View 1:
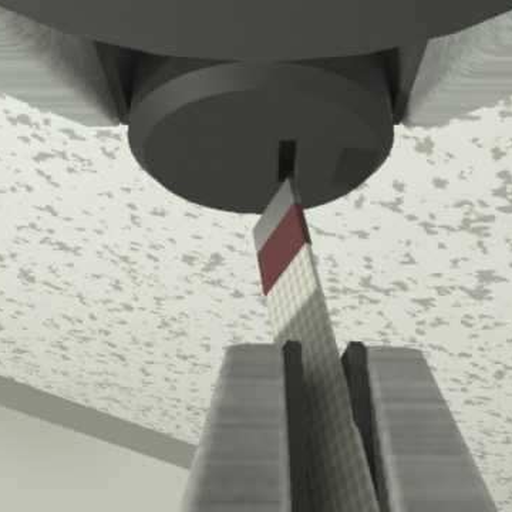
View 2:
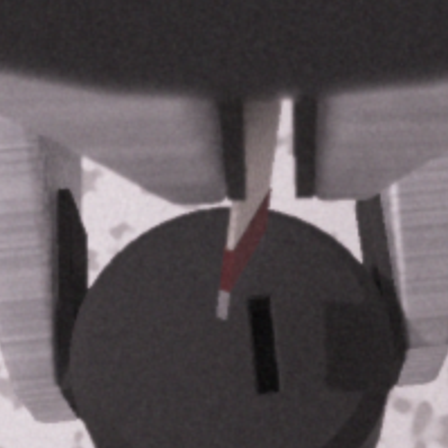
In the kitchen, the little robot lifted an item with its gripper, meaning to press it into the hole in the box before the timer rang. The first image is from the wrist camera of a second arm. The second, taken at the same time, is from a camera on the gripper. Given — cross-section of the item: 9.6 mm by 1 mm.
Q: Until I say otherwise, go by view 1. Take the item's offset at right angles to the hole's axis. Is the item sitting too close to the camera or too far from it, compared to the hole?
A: Too close
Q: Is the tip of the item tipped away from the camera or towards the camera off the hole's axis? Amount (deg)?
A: 14.7 deg away
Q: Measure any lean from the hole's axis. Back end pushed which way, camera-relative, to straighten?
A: Away from the camera.
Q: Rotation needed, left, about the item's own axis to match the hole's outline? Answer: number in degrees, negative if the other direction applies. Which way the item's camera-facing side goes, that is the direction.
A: 28.2
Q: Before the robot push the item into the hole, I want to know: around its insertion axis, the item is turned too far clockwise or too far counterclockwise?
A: Too far clockwise
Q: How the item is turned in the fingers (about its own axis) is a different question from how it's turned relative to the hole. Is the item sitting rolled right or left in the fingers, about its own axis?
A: right
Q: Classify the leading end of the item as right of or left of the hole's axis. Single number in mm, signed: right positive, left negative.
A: -1.9
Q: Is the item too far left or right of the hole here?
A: left
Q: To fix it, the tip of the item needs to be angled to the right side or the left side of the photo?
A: It needs to be angled to the right side.
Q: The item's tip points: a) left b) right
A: a
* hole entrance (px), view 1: [287, 163]
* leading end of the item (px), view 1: [273, 205]
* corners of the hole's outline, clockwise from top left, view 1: [279, 141], [298, 141], [295, 184], [278, 184]
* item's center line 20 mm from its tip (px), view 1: [305, 350]
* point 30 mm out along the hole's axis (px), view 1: [294, 405]
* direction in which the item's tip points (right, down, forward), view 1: [-0.15, -0.59, 0.79]
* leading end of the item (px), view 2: [240, 285]
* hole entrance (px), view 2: [264, 343]
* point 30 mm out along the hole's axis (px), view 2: [257, 202]
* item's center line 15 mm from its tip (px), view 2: [254, 179]
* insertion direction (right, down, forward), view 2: [0.01, 0.55, 0.84]
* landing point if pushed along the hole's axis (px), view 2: [242, 317]
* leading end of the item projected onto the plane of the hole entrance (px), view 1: [272, 150]
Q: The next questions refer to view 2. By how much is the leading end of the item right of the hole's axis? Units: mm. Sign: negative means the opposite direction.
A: -2.1
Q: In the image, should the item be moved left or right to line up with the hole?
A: Right
